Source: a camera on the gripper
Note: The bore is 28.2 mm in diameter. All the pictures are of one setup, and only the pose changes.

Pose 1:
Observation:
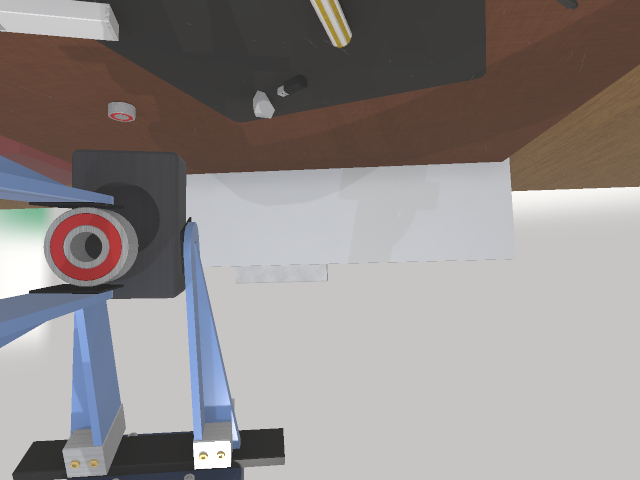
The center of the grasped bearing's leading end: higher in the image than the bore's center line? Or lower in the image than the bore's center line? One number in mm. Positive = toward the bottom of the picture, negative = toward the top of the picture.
10.1

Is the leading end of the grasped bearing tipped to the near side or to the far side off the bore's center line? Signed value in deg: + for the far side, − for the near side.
0

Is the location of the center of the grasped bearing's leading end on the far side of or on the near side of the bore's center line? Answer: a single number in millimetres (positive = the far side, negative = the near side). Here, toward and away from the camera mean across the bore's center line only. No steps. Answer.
7.1

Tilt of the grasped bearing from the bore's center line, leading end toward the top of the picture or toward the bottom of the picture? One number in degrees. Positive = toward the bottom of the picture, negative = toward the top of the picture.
0
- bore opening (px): [120, 219]
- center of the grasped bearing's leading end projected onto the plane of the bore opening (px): [100, 245]

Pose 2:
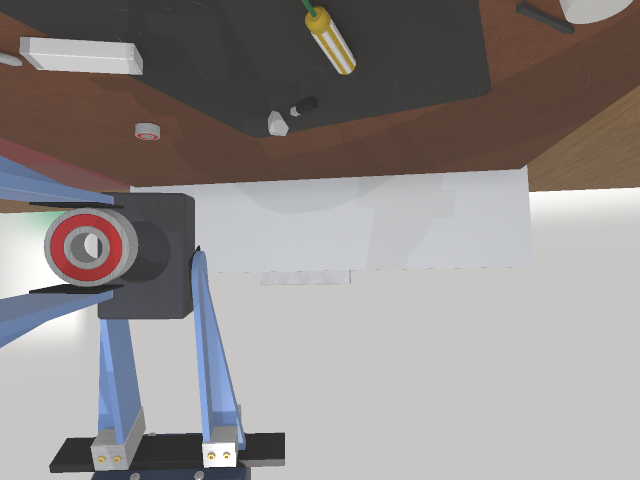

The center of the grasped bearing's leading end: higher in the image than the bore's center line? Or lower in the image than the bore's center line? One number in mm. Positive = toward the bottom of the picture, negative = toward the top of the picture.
-4.1

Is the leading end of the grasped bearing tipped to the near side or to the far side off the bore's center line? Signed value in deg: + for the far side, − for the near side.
4

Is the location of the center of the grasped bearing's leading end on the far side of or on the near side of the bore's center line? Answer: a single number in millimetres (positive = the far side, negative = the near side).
3.6

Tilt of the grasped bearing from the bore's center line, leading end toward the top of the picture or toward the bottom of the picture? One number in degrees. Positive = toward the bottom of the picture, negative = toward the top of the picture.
-4
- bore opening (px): [137, 251]
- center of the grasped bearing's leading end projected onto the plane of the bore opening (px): [128, 242]

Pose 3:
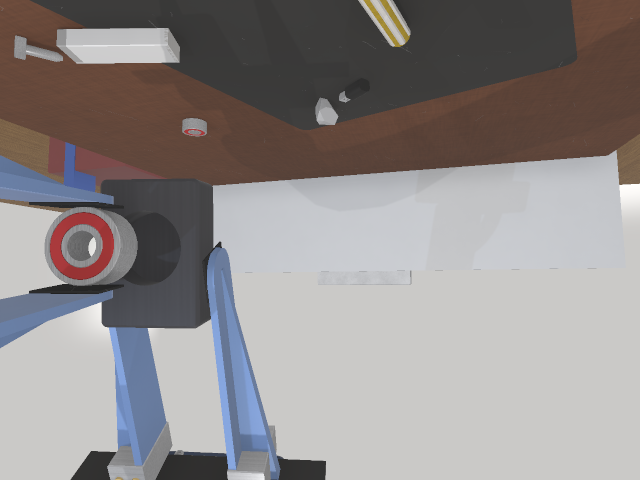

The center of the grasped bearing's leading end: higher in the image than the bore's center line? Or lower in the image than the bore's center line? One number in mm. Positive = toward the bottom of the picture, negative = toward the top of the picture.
-1.3

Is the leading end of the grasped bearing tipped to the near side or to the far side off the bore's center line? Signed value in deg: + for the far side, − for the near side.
0

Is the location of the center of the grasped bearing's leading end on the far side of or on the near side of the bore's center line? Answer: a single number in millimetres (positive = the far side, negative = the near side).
15.0

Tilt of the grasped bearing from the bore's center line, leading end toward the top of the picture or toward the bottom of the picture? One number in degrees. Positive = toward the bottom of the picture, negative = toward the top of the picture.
5
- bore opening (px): [144, 248]
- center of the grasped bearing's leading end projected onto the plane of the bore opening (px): [106, 247]

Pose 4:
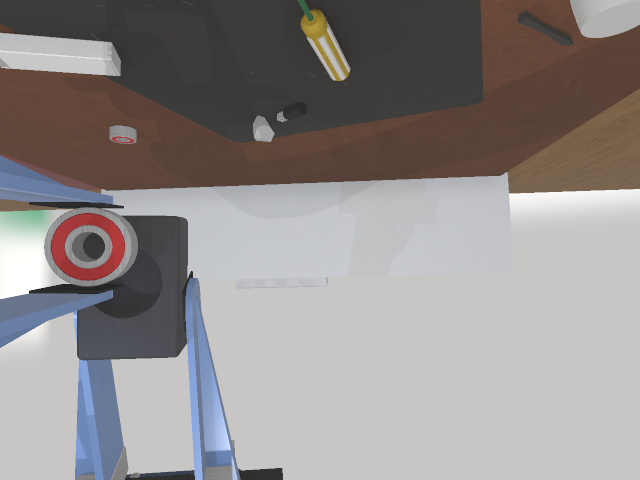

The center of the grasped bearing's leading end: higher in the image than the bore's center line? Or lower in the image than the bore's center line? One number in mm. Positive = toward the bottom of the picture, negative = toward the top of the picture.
-15.5

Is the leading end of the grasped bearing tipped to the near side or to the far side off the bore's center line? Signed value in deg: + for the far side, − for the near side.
6

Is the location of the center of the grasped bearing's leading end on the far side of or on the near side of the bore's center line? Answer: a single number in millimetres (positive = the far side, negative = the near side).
4.3
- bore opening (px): [124, 282]
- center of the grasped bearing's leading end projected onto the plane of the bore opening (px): [104, 245]
